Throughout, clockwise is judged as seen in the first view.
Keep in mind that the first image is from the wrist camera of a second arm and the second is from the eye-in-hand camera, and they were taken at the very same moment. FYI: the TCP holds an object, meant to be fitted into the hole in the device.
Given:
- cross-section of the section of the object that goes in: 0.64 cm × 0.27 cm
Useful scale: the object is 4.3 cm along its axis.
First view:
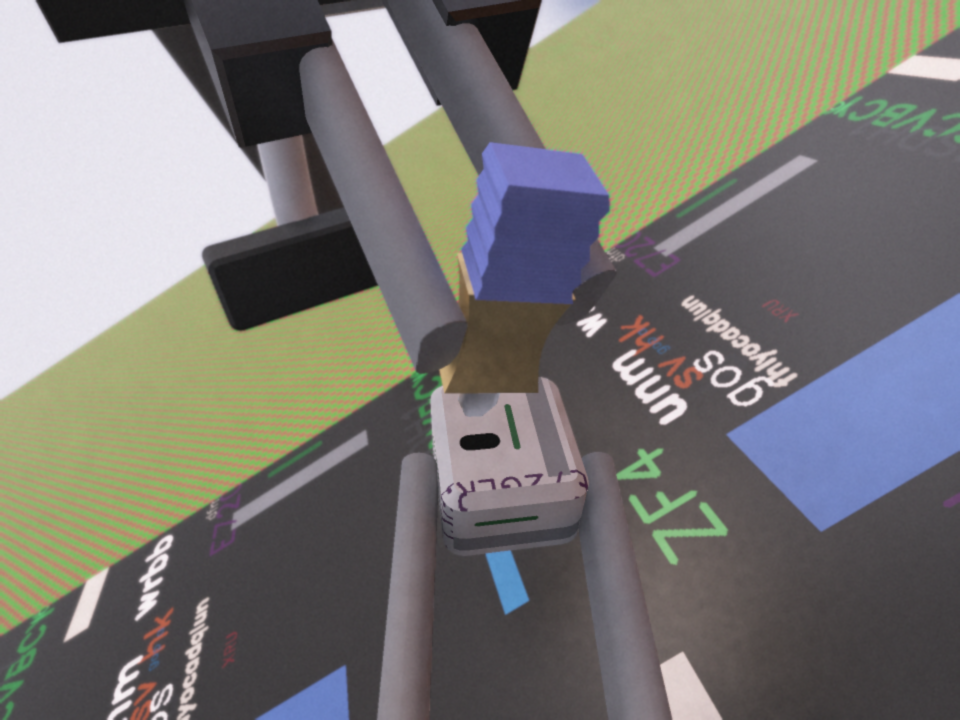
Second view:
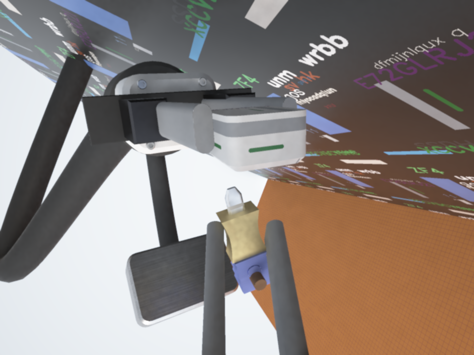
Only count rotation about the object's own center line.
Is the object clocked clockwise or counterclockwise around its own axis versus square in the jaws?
Clockwise
